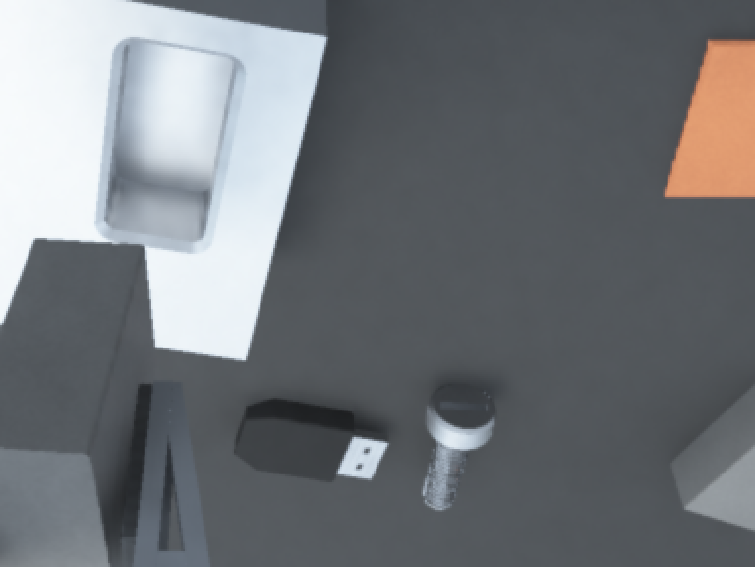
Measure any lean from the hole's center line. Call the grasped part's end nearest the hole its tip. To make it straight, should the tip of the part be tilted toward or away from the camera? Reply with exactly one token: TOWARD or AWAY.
AWAY
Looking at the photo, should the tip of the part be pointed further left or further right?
It should be pointed further left.
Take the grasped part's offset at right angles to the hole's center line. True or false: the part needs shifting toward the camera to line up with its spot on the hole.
True
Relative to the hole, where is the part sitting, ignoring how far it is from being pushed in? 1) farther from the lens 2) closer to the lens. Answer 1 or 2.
1
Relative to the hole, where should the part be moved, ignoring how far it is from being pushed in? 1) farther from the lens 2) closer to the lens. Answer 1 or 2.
2
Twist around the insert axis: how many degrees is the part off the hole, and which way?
11°, counterclockwise
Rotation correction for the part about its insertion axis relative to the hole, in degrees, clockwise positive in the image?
+11
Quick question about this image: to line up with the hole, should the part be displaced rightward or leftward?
It should be displaced rightward.
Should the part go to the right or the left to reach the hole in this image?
The right
